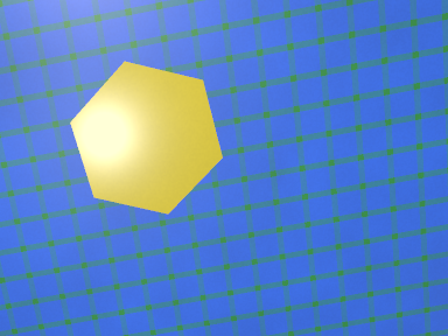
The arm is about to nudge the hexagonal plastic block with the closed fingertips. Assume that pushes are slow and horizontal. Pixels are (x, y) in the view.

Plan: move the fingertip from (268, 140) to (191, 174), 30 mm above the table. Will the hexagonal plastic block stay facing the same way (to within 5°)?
No.
